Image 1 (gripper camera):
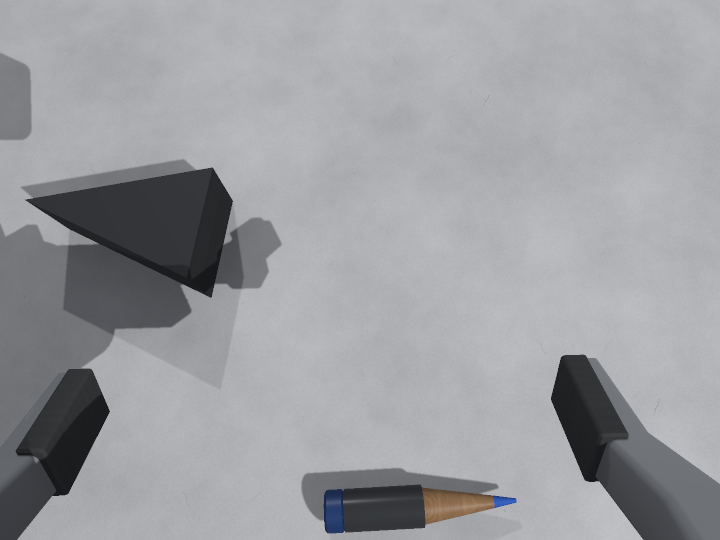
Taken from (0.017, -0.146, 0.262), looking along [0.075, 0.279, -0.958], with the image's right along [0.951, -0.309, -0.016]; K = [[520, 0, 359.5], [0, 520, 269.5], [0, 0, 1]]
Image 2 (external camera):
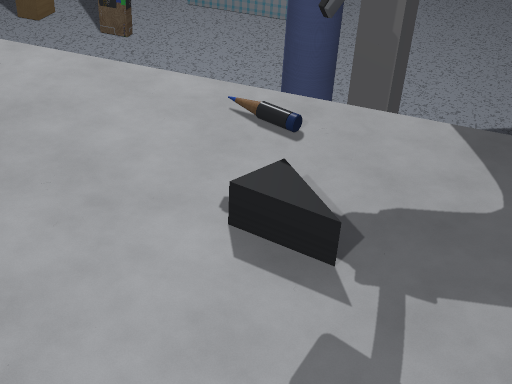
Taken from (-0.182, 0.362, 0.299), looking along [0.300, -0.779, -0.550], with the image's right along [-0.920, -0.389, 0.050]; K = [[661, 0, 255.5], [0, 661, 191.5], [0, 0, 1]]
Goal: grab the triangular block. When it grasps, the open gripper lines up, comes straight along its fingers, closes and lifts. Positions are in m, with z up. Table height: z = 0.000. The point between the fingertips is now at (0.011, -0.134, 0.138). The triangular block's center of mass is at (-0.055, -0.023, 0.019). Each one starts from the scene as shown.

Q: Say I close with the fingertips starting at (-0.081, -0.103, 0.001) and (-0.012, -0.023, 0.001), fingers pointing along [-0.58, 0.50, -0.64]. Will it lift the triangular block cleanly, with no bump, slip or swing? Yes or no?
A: No

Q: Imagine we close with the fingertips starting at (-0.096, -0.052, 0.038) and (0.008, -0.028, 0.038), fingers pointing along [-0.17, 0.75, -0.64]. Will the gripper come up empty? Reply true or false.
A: true

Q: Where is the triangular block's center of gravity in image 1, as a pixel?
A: (156, 228)

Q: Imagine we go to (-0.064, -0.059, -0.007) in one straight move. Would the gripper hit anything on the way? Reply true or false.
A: true
